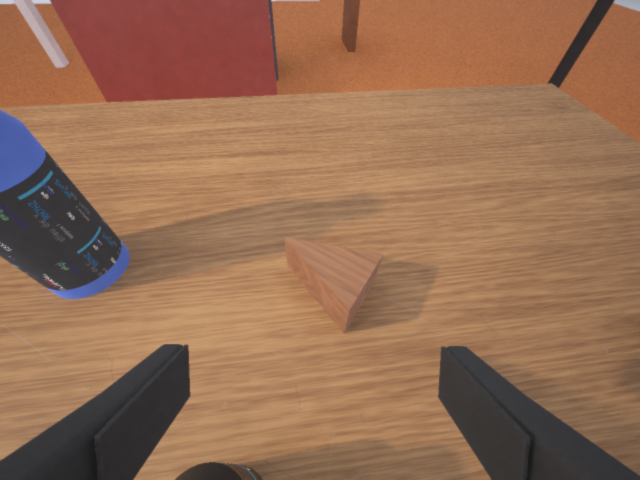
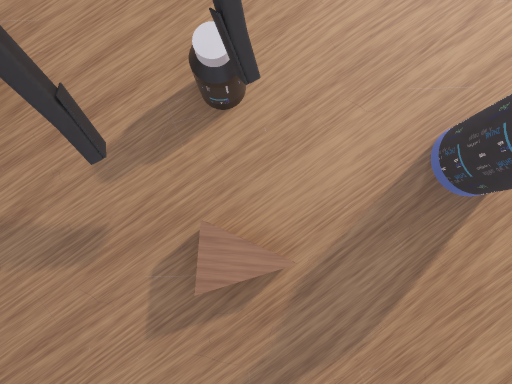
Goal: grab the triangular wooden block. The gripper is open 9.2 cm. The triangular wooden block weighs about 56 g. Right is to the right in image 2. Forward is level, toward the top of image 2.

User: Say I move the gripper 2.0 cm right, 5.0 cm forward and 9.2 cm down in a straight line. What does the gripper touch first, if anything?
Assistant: Nothing
